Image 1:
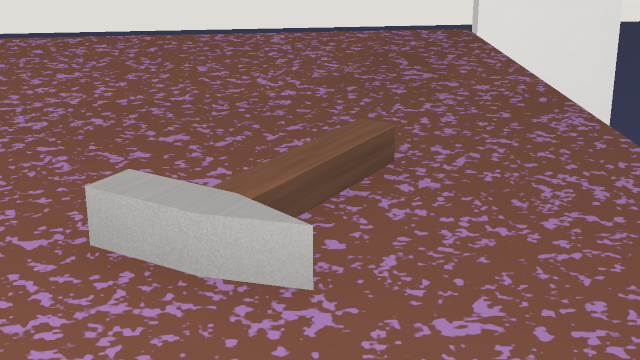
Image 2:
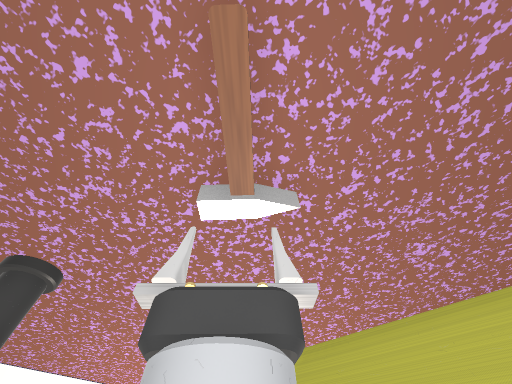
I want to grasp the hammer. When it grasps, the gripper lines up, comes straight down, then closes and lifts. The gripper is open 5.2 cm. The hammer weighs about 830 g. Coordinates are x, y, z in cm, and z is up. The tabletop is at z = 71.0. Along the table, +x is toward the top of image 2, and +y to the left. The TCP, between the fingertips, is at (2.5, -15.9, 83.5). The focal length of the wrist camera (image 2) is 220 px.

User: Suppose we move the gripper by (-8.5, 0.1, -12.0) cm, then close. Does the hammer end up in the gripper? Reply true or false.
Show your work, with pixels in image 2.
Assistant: Open fingertips: (223, 207) and (261, 207)
Their height above the table: 0.5 cm
Way in: a finger hits the hammer at (219, 219).
Answer: false
